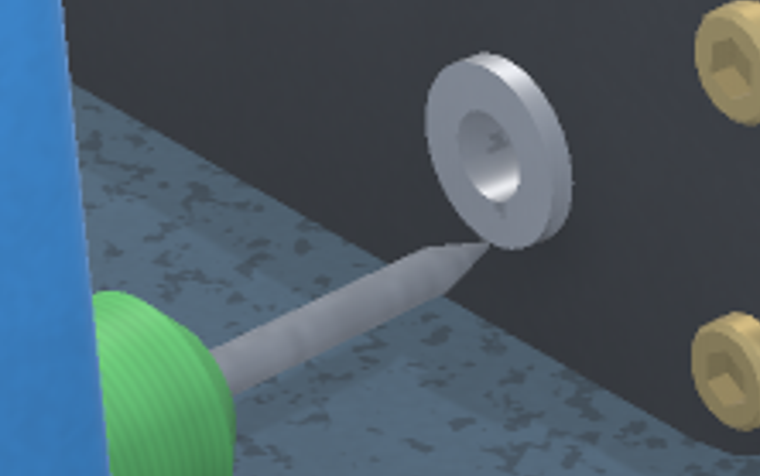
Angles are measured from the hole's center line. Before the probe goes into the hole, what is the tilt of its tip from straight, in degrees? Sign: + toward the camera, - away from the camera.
-3.0°
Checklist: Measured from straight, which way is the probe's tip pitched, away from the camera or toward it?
The tip is pitched 3.0° away from the camera.
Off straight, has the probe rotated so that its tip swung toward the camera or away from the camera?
Away from the camera
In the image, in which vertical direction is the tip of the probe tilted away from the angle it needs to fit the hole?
Up
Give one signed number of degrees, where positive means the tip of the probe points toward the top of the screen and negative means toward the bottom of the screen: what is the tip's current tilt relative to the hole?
2.9
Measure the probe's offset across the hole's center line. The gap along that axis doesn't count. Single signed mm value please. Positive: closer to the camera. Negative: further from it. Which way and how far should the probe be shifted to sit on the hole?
2.6
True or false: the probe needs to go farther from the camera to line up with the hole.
False
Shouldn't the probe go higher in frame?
Yes
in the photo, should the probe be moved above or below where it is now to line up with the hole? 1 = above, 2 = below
1
